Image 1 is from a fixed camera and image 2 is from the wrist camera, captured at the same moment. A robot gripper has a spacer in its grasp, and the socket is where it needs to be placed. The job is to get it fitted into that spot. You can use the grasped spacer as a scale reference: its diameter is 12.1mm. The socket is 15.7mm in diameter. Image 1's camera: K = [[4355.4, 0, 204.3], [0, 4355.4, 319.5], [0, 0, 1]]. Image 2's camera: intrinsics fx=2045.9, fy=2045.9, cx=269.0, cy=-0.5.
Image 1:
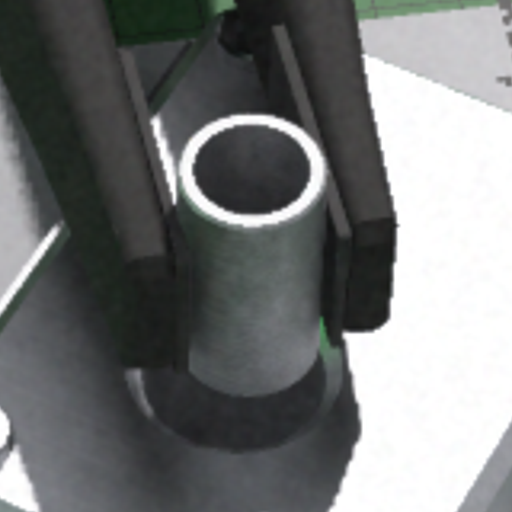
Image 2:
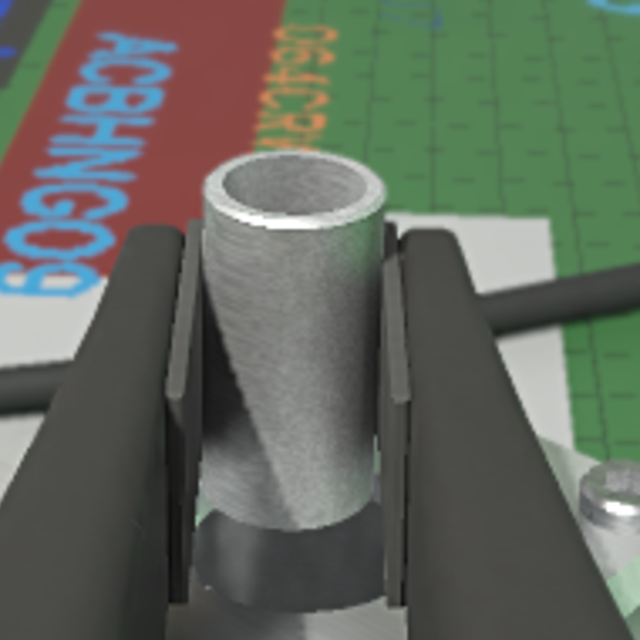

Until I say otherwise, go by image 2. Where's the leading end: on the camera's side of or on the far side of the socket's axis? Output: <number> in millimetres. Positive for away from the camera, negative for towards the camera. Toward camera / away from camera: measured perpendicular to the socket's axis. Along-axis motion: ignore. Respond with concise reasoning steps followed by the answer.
Image 2: leading end at [287, 480], socket at [301, 531]
Image 1: leading end at [248, 338], socket at [234, 366]
Let g be the gap along the axis, d the offset away from image 2's camera, and s the offset to the right in image 2
s ≈ -1.0 mm
In image 2 it looks 3.4 mm out along the axis: 0.83 g + 0.56 d = 3.4
In image 1 it looks 2.4 mm out along the axis: 0.61 g - 0.77 d - 0.21 s = 2.4
Solving: g = 3.9 mm, d = 0.3 mm
Answer: 0.3

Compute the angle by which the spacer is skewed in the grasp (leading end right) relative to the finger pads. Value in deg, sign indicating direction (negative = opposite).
-1

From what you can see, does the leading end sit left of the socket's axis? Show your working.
Leading end at [287, 480], socket at [301, 531]
Gap along the axis ≈ 3.9 mm
Pushed straight in, it lands at [287, 528]
Its miss has a component of 14.5 px left
Scale that way ≈ 14.32 px/mm
Offset = 14.5 / 14.32 = 1.0 mm
Answer: Yes
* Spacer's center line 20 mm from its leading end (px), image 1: [251, 188]
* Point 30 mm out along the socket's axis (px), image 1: [244, 135]
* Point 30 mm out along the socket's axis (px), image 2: [304, 135]
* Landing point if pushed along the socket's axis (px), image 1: [246, 366]

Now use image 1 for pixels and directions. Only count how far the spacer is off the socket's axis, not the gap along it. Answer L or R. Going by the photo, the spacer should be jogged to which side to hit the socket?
L

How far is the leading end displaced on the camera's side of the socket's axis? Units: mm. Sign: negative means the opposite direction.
0.0
